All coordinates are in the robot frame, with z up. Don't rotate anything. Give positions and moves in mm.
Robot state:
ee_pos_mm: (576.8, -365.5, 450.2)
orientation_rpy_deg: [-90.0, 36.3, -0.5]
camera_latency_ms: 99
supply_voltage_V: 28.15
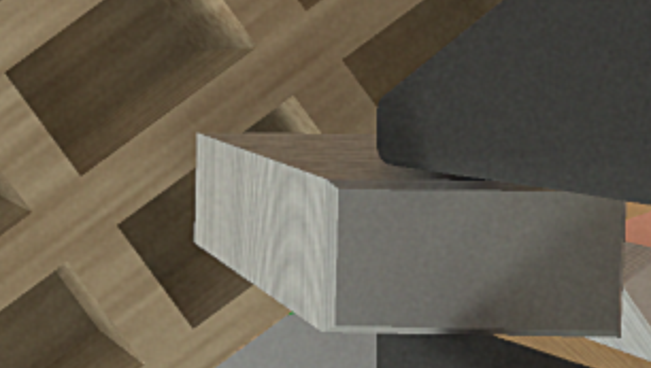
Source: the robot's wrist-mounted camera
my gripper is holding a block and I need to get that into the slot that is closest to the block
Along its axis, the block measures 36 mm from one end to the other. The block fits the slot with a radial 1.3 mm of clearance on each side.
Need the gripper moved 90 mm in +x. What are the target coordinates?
(666.8, -365.5, 450.2)
